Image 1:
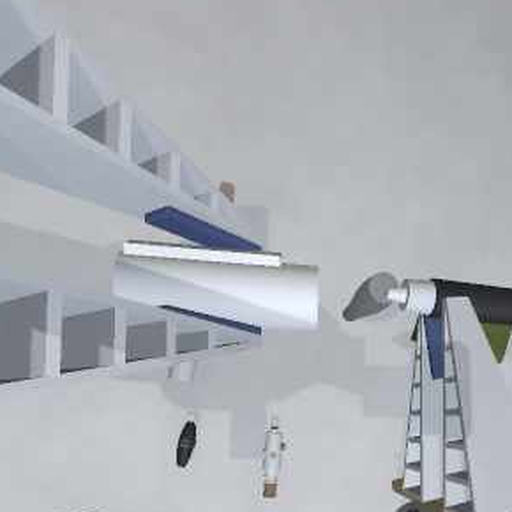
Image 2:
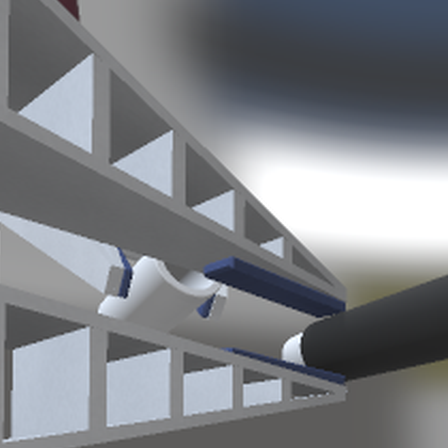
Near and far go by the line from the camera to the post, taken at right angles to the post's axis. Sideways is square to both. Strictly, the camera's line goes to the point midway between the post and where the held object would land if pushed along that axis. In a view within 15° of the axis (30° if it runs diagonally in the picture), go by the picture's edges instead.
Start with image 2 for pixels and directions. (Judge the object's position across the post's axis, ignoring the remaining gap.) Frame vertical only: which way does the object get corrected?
Toward the bottom
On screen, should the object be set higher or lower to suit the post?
lower
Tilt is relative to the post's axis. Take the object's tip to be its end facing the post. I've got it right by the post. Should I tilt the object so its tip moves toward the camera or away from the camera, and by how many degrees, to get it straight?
Tip toward the camera, 5°
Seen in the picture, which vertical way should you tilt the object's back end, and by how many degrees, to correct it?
Up, 6°
